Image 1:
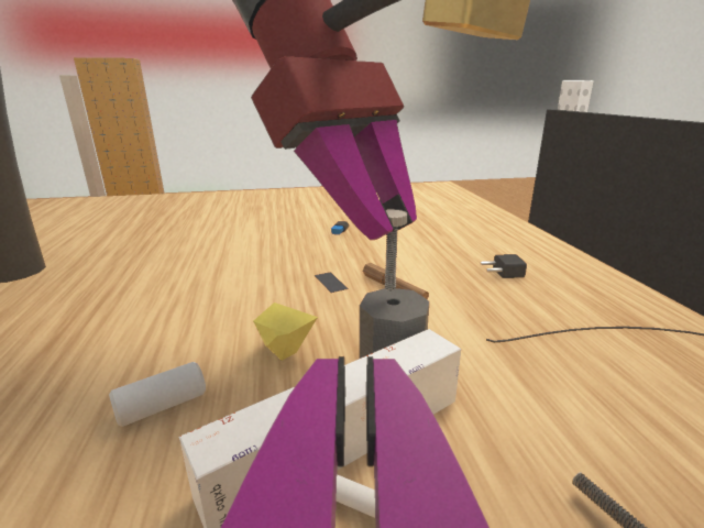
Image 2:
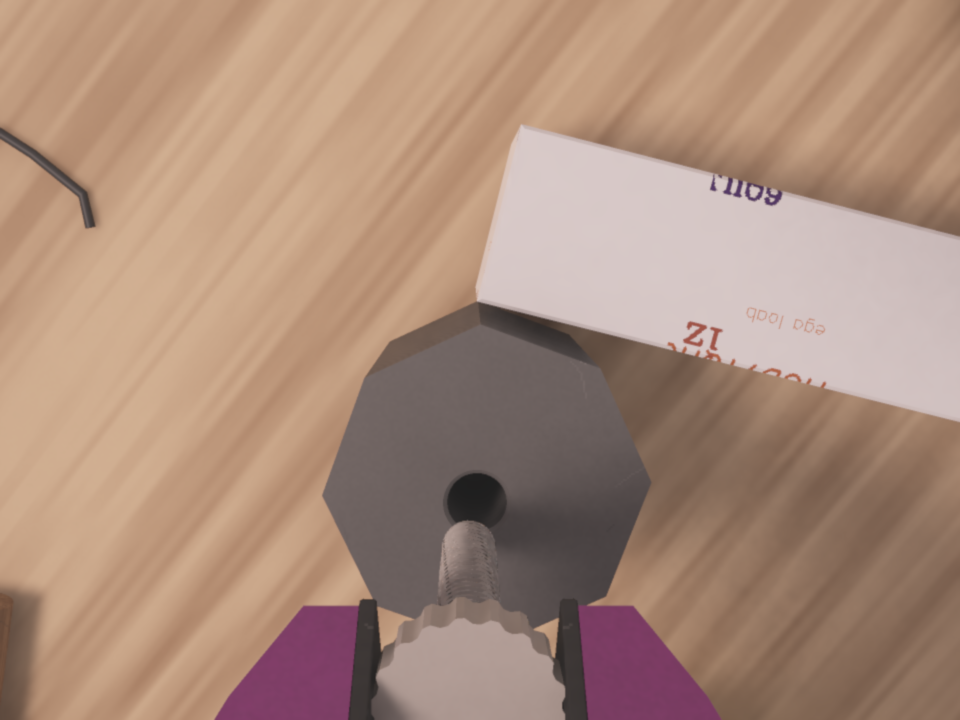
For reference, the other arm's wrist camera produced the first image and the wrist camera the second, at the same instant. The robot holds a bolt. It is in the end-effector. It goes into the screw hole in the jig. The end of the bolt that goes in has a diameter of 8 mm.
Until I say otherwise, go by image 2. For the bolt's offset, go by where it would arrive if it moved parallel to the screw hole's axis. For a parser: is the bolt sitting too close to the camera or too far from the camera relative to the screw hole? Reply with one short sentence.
It is too far from the camera.

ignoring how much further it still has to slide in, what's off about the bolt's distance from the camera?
it's too far

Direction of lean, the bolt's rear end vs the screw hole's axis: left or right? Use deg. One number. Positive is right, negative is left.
0
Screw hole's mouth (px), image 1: [393, 301]
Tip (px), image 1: [390, 288]
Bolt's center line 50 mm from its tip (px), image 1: [392, 221]
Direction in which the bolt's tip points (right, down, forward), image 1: [0.00, 0.92, 0.39]
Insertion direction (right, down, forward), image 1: [0.00, 0.92, 0.39]
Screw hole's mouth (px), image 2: [477, 503]
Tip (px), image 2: [468, 545]
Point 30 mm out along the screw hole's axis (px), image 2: [478, 563]
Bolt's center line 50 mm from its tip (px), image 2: [468, 690]
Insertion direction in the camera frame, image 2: [-0.01, -0.12, 0.99]
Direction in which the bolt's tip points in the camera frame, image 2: [-0.01, -0.12, 0.99]
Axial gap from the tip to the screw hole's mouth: 9 mm
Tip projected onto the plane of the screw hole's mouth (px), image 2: [468, 529]
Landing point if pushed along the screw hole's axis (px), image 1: [389, 299]
